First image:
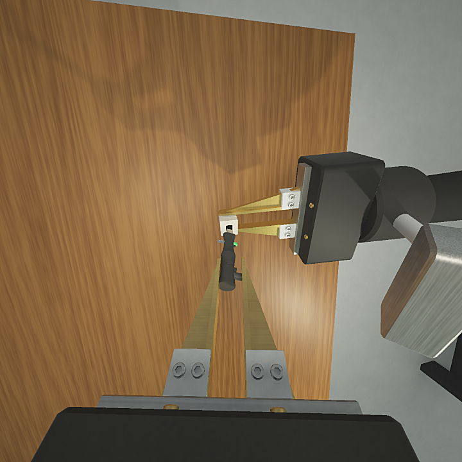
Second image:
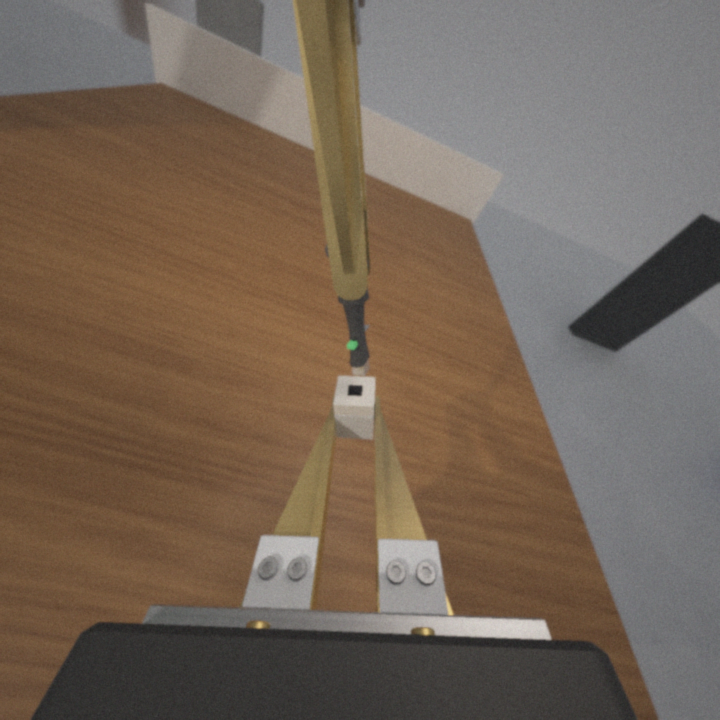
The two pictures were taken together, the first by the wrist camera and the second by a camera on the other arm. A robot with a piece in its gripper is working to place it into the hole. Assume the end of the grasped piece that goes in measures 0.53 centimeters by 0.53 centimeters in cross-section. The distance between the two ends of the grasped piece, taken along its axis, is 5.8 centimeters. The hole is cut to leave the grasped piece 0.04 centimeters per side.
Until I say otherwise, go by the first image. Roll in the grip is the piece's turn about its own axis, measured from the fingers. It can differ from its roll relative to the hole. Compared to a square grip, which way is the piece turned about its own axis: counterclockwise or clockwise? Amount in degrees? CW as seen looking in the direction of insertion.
clockwise, 17°
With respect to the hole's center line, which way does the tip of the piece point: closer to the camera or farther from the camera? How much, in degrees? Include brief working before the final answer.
Tip at (229, 231)
50 mm back along its center line: (227, 276)
If it were straight, that would be at (239, 271)
The difference has a component of 3.1 px farther from the camera
At about 1.06 px/mm, that's 3.1 / 1.06 = 2.9 mm
Its tail end leans asin(2.9 / 50) = 3° that way, so its tip points closer to the camera
Answer: closer, 3°
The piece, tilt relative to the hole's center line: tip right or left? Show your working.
Tip at (229, 231)
50 mm back along its center line: (227, 276)
If it were straight, that would be at (239, 271)
The difference has a component of 13.2 px left
At about 1.49 px/mm, that's 13.2 / 1.49 = 8.9 mm
Its tail end leans asin(8.9 / 50) = 10° that way, so its tip points right
Answer: right
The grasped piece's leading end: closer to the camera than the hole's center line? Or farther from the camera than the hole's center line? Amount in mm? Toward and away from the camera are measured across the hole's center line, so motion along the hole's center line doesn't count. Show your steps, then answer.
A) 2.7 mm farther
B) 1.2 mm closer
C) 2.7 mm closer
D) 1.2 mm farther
The first image: tip at (229, 231), hole at (229, 228)
The second image: tip at (361, 371), hole at (355, 390)
Let g be the gap along the axis, d the offset away from the first image's camera, and s the offset to the right in the first image
s ≈ -0.6 mm
In the first image it looks 3.1 mm out along the axis: 0.53 g + 0.85 d = 3.1
In the second image it looks 7.4 mm out along the axis: 0.67 g - 0.05 d - 0.74 s = 7.4
Solving: g = 10.2 mm, d = -2.7 mm
Answer: C
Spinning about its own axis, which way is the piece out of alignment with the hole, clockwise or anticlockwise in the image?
It's out clockwise.
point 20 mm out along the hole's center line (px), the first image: (232, 240)
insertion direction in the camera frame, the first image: [-0.14, -0.53, 0.84]
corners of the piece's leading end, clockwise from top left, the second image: (357, 367), (369, 368), (365, 376), (352, 374)
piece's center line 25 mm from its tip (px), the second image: (355, 313)
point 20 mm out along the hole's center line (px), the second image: (354, 354)
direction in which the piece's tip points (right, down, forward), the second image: [0.09, 0.84, 0.53]
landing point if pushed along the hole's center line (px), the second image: (361, 388)
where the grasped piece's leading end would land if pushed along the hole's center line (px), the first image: (228, 225)
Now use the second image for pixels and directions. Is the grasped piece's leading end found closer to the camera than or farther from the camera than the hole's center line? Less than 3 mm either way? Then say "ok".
ok
